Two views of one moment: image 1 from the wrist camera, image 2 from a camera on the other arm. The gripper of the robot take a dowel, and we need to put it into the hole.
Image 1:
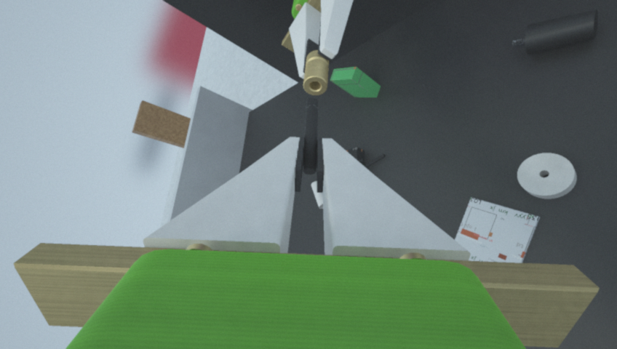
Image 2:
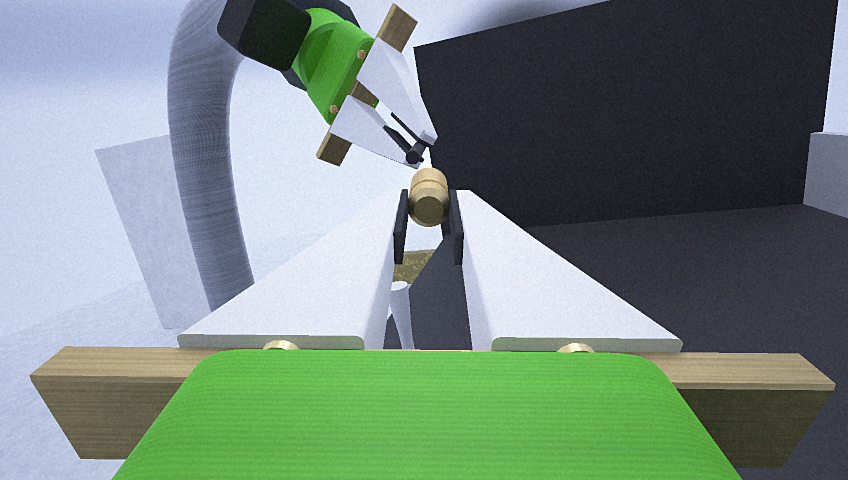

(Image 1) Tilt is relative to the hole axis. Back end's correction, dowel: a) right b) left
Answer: b
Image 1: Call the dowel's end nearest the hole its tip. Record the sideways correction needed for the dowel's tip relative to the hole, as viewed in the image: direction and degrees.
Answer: Right, 2°
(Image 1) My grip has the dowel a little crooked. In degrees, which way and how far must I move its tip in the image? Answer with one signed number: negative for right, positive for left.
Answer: -2°
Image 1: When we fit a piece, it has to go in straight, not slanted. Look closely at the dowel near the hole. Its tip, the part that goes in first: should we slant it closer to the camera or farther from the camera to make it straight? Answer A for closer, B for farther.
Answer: B
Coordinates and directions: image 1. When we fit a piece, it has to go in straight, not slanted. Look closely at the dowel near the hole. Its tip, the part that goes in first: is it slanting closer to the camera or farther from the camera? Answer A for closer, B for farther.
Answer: A
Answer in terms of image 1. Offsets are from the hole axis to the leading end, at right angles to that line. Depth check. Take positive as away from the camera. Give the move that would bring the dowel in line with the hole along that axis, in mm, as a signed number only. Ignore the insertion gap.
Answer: +8.0
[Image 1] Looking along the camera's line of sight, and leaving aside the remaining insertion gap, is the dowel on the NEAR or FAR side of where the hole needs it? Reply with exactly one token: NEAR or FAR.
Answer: NEAR
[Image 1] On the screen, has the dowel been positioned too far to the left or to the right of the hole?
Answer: It has been positioned too far to the left.
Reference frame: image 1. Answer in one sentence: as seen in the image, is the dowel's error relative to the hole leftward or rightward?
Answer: Its error is leftward.
